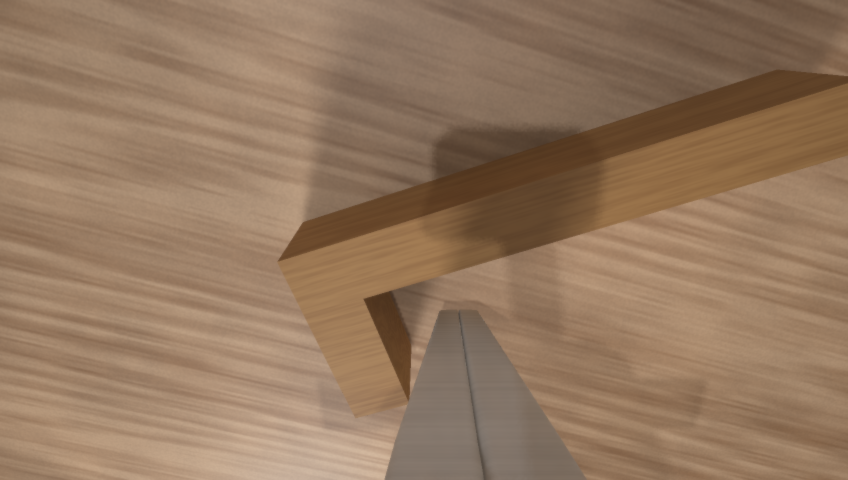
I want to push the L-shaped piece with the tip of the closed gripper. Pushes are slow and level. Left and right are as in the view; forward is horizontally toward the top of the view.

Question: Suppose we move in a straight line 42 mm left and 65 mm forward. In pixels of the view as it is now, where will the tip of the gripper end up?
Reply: [290, 87]

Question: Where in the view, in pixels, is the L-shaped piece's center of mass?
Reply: [502, 224]

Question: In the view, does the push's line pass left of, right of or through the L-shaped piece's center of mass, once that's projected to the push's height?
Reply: Left of it

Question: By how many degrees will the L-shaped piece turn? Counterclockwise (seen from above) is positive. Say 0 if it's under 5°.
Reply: -38

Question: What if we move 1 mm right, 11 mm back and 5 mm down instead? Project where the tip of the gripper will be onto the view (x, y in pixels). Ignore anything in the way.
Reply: [458, 338]

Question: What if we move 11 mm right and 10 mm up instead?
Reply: [502, 338]

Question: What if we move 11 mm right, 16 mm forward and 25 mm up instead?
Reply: [512, 317]

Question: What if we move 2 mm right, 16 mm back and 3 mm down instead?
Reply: [461, 355]
